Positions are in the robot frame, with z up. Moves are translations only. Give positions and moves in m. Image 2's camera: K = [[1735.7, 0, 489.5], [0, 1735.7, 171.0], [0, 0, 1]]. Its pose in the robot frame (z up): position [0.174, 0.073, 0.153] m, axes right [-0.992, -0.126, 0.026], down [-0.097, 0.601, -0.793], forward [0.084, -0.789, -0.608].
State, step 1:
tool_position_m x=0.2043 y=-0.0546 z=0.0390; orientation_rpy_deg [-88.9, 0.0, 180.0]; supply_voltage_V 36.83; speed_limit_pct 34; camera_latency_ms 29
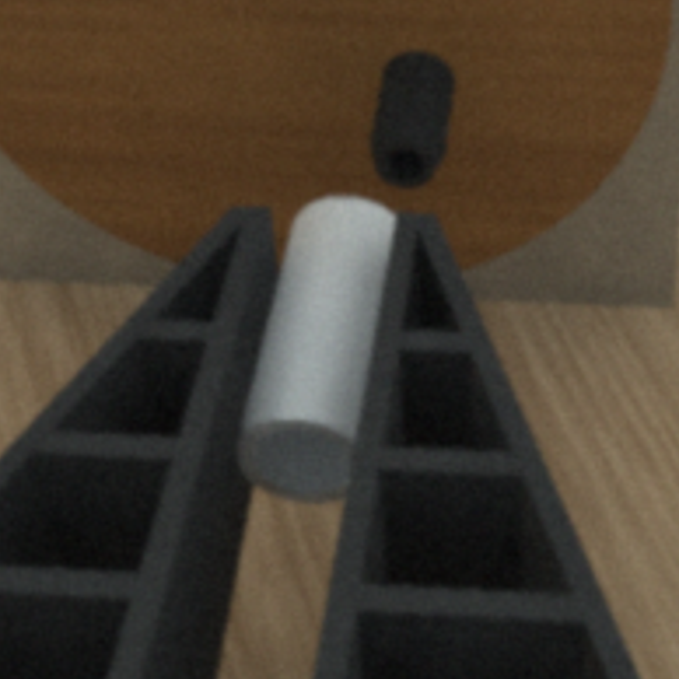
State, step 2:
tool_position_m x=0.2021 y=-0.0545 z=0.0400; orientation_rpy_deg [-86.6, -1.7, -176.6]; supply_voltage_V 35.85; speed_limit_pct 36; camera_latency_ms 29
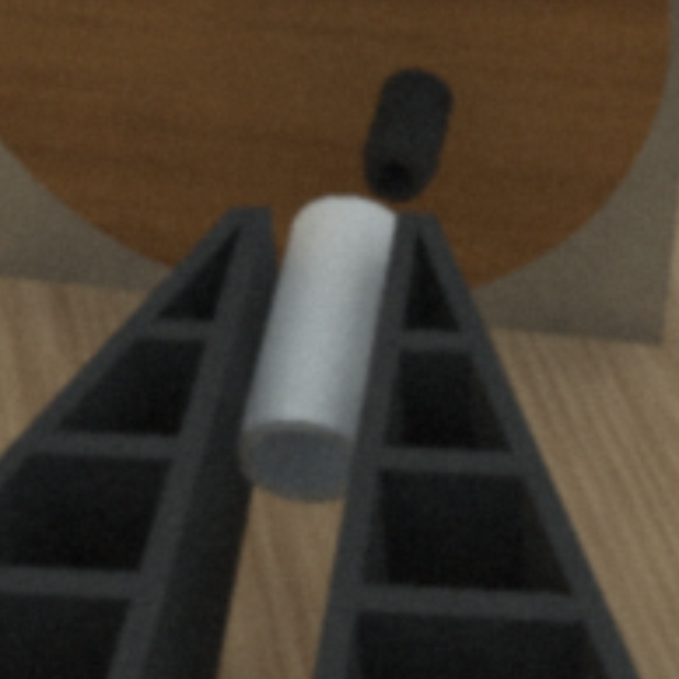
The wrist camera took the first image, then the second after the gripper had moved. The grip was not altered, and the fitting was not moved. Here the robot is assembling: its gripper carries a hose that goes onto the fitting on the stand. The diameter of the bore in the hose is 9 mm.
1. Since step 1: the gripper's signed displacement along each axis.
x=-0.0022 y=0.0001 z=0.0010
